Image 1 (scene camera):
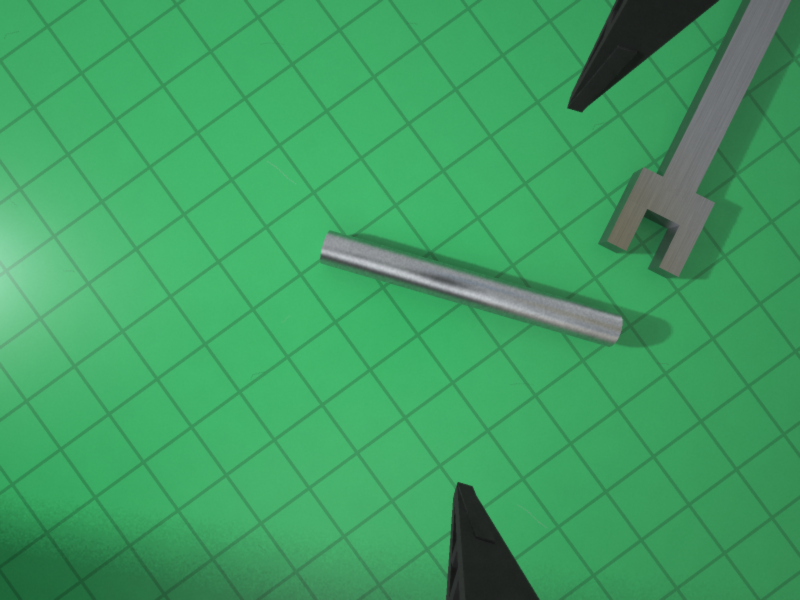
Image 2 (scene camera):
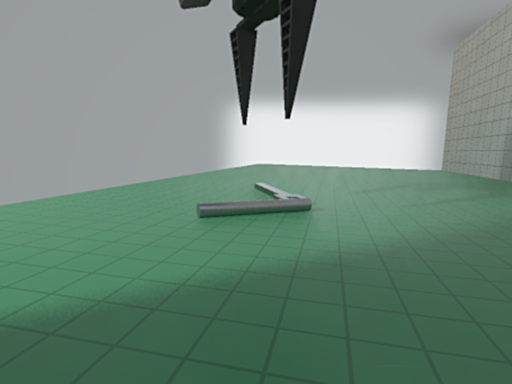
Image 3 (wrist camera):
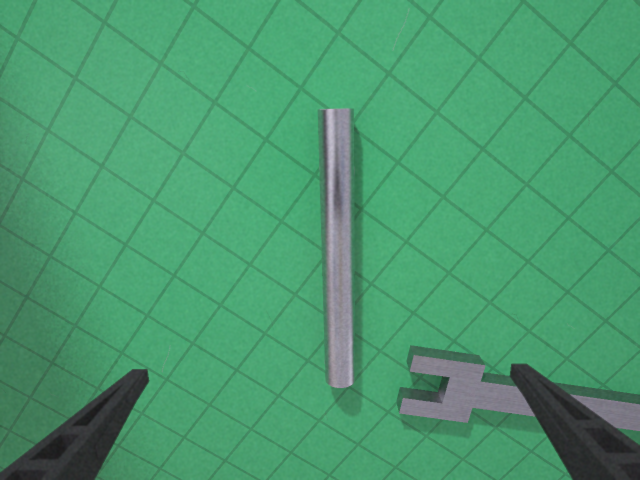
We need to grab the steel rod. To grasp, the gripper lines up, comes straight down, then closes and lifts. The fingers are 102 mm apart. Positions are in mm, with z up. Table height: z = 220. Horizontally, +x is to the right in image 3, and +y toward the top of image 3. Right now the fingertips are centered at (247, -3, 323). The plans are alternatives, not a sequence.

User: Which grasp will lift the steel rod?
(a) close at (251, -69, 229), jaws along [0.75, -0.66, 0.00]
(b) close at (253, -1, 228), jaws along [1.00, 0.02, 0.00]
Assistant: (b)
